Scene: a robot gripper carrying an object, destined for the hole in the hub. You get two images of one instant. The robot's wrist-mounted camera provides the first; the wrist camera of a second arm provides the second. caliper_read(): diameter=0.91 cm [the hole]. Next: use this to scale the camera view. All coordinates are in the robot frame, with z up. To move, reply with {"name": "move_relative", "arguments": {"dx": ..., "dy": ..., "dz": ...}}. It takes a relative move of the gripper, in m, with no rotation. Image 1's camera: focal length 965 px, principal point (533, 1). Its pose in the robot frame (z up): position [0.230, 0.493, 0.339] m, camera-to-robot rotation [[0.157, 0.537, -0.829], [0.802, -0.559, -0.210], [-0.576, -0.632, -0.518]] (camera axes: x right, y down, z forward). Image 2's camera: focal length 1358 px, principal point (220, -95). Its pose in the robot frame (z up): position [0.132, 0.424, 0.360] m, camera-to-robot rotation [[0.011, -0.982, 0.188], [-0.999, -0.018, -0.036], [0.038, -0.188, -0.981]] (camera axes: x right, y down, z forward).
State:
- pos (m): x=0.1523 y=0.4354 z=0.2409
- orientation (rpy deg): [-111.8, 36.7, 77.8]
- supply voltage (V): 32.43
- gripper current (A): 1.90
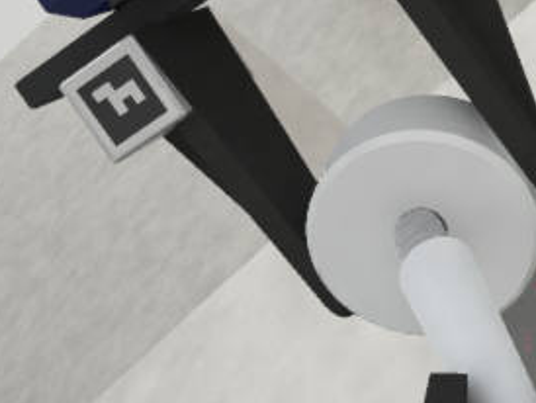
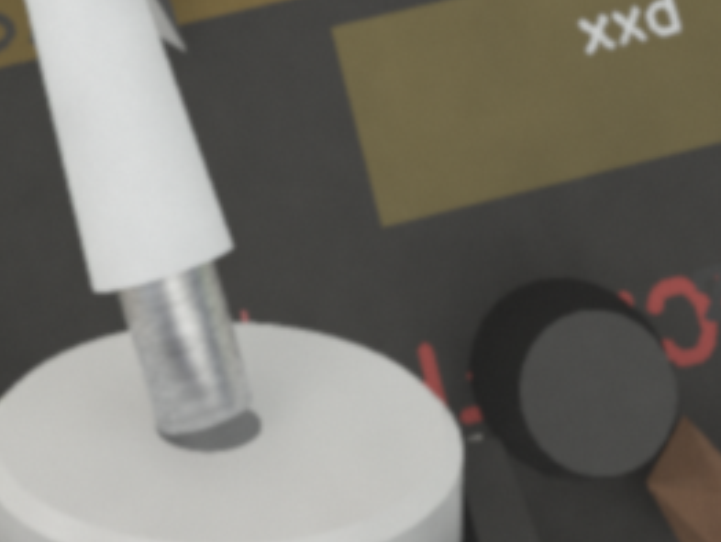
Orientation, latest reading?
[-111.8, 36.7, 77.8]

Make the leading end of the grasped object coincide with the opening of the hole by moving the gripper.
{"name": "move_relative", "arguments": {"dx": -0.0011, "dy": -0.0002, "dz": -0.0018}}
